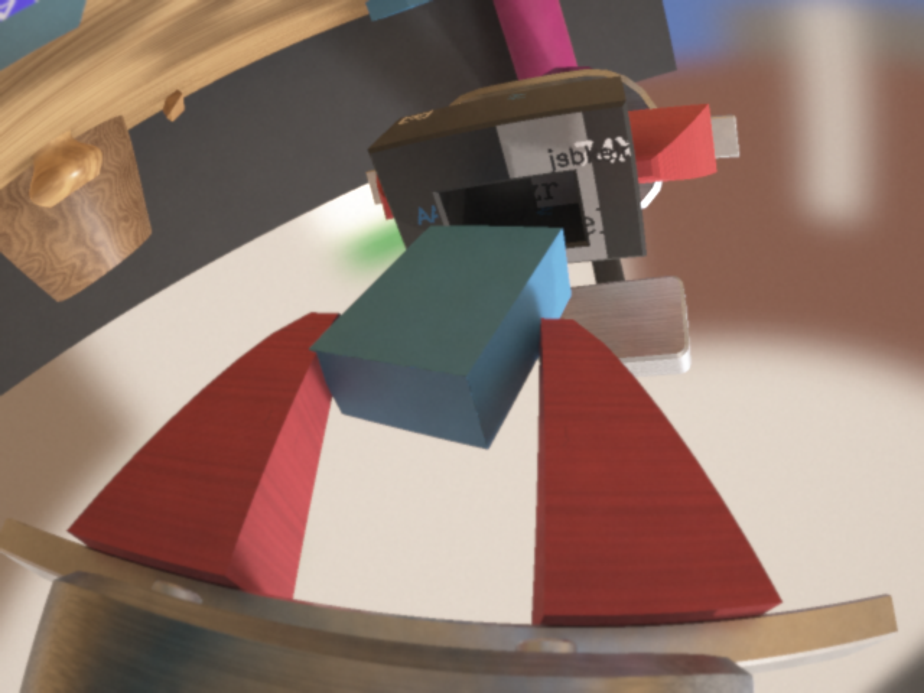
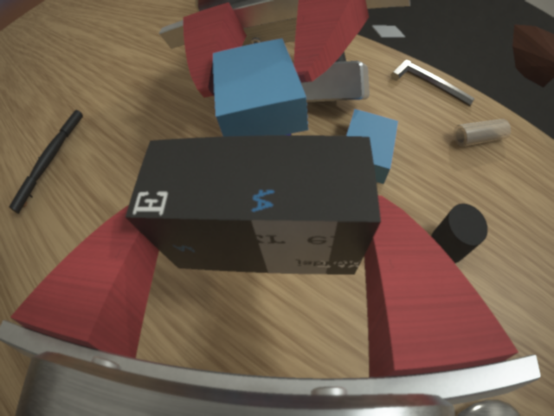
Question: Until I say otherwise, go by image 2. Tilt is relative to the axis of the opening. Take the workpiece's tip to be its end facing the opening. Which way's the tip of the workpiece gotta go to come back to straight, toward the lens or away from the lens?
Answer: Away

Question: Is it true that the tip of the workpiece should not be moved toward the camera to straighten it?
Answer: Yes

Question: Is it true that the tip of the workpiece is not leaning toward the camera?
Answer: No

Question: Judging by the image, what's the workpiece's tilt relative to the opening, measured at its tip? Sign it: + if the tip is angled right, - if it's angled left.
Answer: 12°
